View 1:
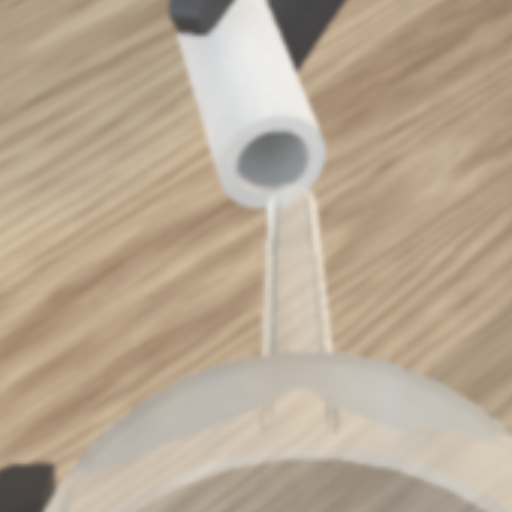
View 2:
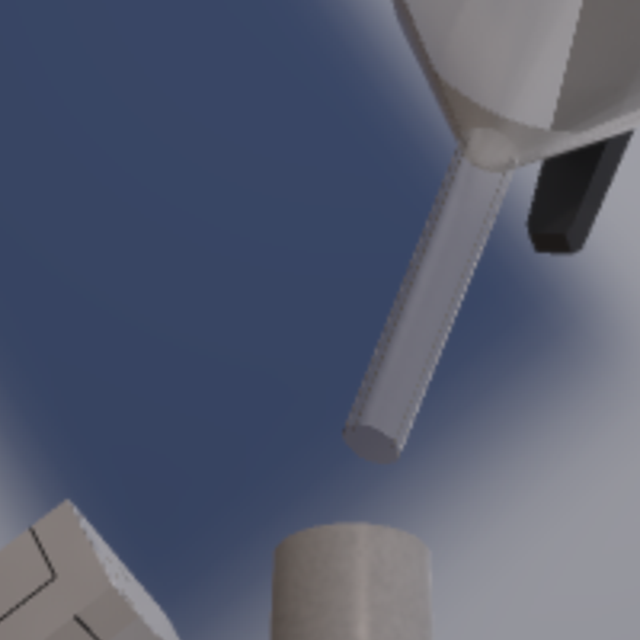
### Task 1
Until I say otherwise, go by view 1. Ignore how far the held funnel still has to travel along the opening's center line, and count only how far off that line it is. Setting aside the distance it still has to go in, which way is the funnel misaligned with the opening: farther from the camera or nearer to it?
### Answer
Nearer
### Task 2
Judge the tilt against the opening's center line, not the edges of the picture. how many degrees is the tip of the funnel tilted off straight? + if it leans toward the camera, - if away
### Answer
-20°
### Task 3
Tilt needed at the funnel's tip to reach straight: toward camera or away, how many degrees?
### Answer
Toward, 20°
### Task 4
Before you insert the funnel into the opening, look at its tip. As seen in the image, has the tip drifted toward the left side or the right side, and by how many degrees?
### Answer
The right side, 8 degrees
